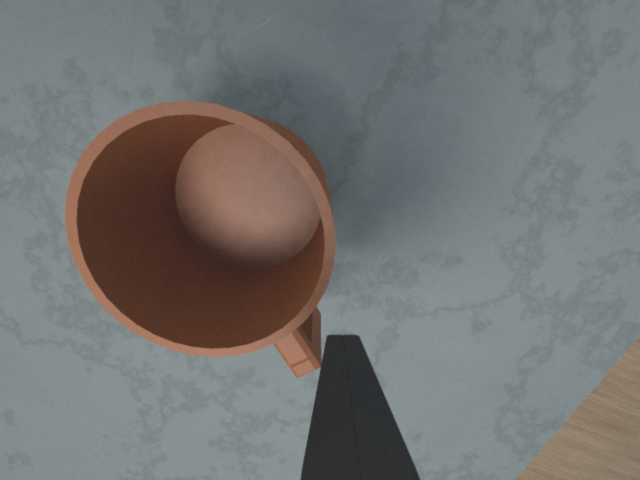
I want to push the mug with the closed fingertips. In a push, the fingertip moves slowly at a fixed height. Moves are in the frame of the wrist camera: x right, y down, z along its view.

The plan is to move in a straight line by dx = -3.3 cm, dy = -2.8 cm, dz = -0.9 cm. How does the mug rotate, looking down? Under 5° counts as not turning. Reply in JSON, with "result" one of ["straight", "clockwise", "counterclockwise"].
{"result": "straight"}

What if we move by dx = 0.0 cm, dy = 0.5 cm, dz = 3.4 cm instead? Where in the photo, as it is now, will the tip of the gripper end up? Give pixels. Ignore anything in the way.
[337, 328]

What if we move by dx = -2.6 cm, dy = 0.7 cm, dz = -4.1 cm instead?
[258, 413]
